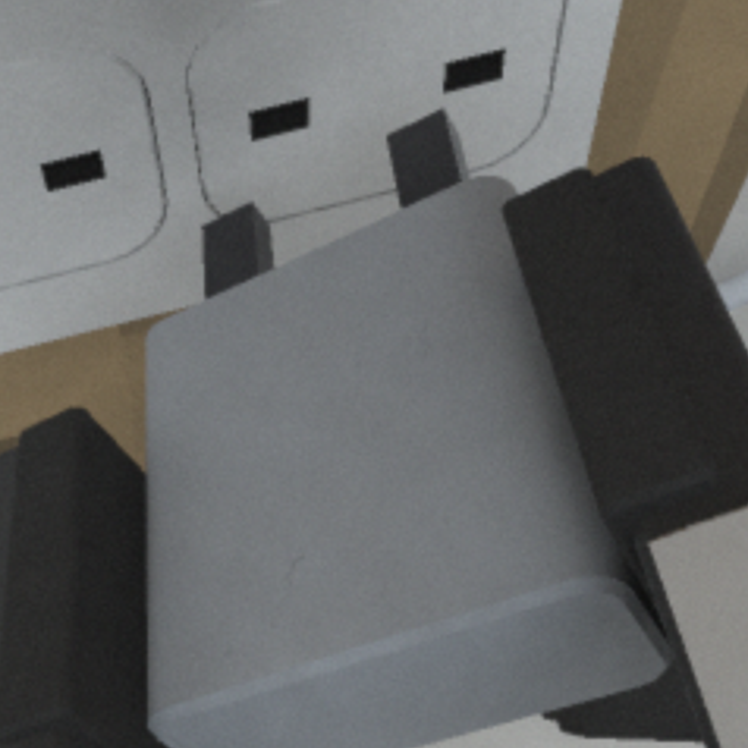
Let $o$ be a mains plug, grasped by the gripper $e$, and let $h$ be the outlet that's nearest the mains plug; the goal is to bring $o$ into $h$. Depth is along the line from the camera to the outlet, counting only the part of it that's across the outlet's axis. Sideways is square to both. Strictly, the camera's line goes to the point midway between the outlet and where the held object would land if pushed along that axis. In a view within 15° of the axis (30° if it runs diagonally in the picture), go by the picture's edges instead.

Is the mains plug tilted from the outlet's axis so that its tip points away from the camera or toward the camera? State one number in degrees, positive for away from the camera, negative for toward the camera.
11
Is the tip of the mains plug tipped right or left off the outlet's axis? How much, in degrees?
Right, 8°
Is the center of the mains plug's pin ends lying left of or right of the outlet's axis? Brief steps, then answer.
Tip at x=325, y=178, outlet at x=376, y=95
Gap along the axis ≈ 9.8 mm
Pushed straight in, it lands at x=300, y=115
Its miss has a component of 78.1 px left
Scale that way ≈ 9.34 px/mm
Offset = 78.1 / 9.34 = 8.4 mm
=> Left
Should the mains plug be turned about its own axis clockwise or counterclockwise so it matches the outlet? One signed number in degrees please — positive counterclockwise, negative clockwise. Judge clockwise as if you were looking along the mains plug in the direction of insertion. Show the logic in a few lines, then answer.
Across its tip, its midline runs from x=211, y=234 to x=450, y=118
Matched to the outlet, that would run from x=192, y=194 to x=461, y=163
So it's rolled about 25° counterclockwise
=> -25
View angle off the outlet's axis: 47°
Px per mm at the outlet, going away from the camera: 6.3
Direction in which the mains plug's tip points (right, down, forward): [0.00, -0.76, 0.65]
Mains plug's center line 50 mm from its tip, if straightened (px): x=490, y=596
